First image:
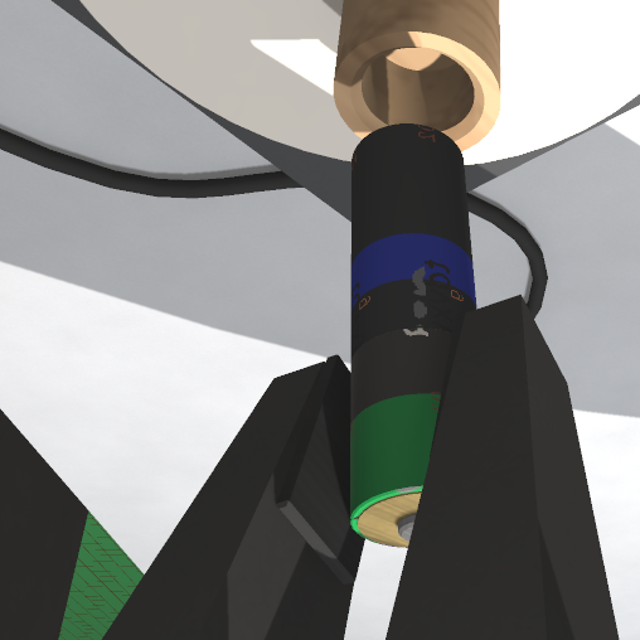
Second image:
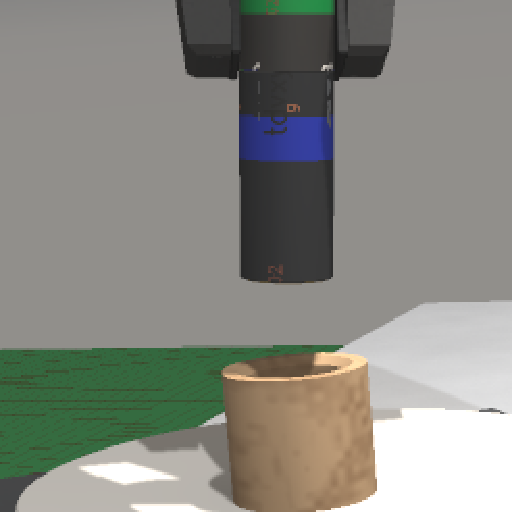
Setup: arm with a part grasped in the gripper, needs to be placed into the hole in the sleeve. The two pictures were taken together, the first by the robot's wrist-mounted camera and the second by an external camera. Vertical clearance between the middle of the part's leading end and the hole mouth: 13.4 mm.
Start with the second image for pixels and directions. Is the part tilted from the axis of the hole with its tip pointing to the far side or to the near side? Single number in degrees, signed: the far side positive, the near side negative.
0
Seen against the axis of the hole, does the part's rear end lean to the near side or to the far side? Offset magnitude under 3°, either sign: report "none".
none
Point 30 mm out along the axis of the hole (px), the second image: (278, 170)
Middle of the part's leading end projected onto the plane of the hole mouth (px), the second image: (293, 364)
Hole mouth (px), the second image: (294, 366)
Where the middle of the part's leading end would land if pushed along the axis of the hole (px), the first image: (412, 90)
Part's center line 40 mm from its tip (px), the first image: (419, 434)
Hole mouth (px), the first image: (418, 99)
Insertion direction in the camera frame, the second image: [0.08, 0.96, 0.25]
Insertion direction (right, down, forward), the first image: [-0.05, -0.85, 0.52]
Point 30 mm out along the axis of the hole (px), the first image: (409, 274)
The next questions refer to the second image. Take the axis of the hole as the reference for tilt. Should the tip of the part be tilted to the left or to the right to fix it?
The tip should be tilted to the right.
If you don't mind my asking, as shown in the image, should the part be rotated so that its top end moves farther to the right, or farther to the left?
Its top end should move 5° farther to the left.
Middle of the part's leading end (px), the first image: (408, 163)
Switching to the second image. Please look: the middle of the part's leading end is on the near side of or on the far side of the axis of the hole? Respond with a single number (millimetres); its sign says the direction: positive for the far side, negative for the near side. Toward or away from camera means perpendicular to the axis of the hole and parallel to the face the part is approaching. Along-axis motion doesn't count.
1.7
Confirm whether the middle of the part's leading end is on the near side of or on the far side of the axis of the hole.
Far side
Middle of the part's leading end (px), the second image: (286, 278)
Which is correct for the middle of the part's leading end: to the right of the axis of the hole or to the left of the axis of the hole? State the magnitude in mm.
0.0 mm
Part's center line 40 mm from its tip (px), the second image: (286, 9)
